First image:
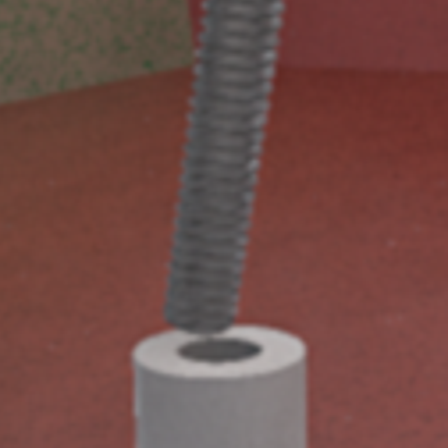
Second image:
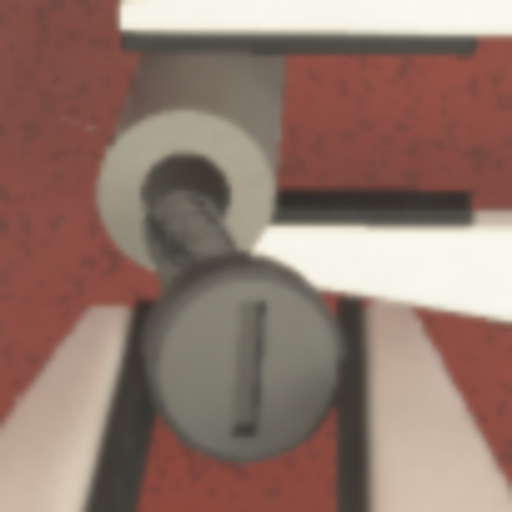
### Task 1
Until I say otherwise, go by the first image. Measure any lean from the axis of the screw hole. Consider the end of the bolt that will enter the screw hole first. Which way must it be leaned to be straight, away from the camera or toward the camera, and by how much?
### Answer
Toward the camera, 10°

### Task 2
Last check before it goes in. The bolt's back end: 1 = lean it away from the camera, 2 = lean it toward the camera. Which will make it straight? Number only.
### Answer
1

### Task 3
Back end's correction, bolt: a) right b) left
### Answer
b

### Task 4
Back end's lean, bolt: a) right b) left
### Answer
a

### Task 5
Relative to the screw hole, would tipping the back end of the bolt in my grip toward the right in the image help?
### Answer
No

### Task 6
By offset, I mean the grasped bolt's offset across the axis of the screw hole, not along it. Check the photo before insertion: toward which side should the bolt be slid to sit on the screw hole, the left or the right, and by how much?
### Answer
The right, 2.2 mm

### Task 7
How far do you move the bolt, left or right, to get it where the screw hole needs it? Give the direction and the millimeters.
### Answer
2.2 mm right
